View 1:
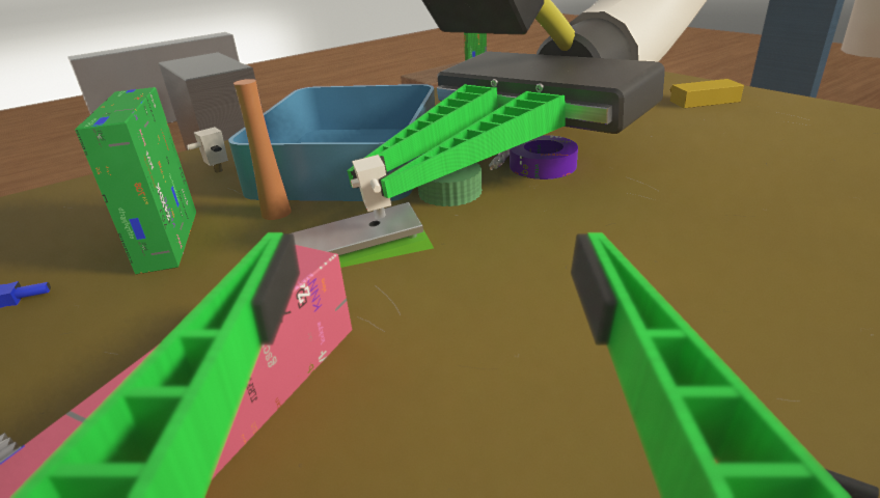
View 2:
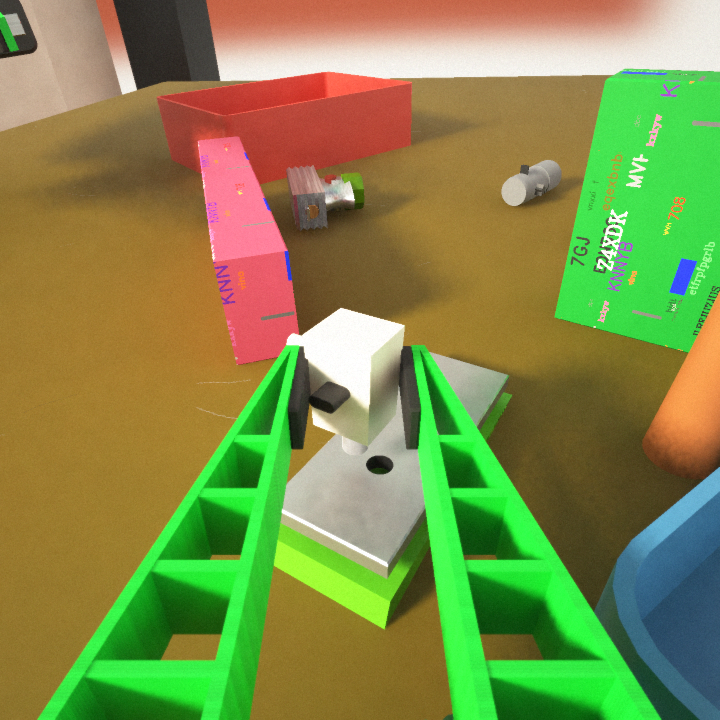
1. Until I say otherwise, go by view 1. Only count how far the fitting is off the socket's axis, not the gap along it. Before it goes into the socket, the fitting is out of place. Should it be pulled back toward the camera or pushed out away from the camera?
Pushed out

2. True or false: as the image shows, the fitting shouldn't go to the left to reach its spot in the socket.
False

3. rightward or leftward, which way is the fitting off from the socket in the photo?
rightward

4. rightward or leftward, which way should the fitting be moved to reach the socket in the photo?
leftward
